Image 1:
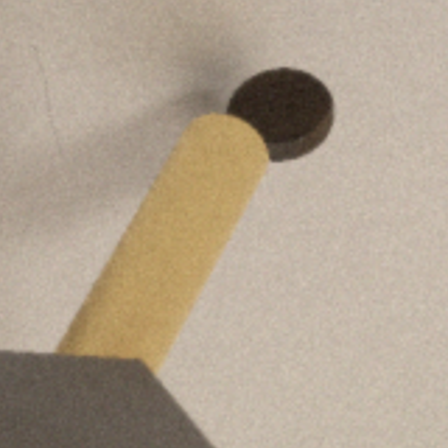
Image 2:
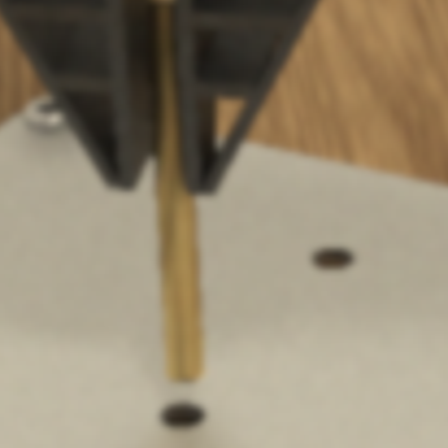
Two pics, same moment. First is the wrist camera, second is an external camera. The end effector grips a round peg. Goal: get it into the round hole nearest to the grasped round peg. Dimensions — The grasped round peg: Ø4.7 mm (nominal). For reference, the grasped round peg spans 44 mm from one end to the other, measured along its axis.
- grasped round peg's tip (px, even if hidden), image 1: [227, 145]
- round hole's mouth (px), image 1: [280, 115]
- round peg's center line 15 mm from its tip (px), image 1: [125, 327]
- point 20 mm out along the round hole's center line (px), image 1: [295, 342]
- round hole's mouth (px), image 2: [182, 415]
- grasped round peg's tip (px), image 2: [186, 380]
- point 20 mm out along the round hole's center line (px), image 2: [179, 268]
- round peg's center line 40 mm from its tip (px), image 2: [166, 36]
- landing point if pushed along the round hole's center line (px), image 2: [186, 402]
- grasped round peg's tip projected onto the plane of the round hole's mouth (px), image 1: [226, 114]
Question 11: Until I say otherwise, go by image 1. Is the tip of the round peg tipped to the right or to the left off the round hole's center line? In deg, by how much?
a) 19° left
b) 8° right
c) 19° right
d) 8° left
c
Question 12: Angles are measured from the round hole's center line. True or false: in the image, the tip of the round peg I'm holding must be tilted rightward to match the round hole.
False
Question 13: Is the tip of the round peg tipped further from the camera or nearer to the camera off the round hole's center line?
nearer
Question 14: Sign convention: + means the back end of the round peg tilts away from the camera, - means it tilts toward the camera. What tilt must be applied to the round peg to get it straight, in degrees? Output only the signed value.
-4
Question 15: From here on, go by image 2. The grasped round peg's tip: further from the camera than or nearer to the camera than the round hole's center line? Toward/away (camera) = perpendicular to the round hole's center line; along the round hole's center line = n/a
further
